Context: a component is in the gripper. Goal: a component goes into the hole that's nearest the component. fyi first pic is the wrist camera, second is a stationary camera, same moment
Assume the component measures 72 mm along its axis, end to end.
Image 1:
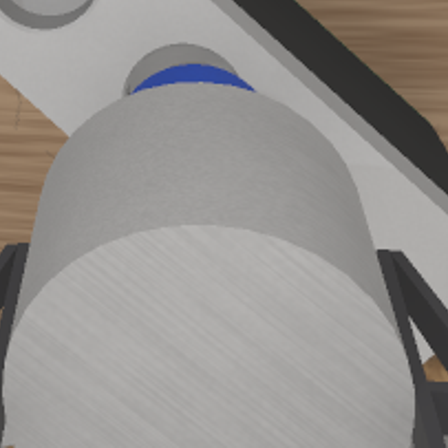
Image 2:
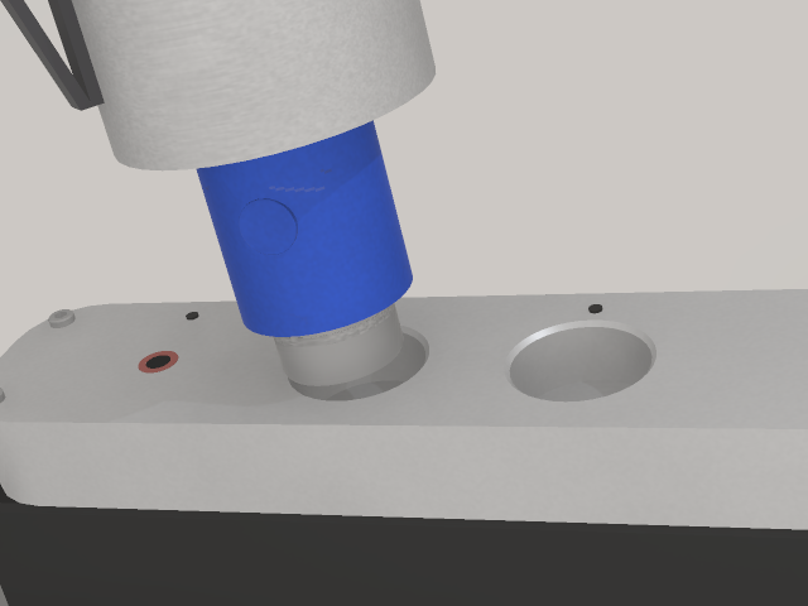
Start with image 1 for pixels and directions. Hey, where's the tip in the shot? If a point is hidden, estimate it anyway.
(193, 108)
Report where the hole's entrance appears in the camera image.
(183, 102)
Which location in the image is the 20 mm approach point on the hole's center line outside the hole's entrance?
(183, 147)
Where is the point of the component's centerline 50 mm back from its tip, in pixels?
(200, 285)
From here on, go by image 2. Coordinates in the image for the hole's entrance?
(358, 360)
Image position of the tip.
(344, 357)
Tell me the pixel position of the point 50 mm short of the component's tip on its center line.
(248, 14)
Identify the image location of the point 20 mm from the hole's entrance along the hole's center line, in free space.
(329, 235)
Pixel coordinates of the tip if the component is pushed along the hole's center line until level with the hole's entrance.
(345, 363)
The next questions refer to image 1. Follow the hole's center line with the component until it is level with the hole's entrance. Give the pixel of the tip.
(193, 106)
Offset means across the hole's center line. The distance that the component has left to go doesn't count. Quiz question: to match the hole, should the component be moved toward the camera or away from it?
Toward it
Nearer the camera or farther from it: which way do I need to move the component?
Nearer the camera.
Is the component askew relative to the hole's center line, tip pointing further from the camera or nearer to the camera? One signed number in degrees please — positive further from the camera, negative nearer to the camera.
-6
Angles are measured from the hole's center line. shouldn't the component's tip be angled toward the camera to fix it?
no
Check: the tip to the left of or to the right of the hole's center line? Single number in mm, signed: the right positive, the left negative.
2
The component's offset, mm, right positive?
2 mm
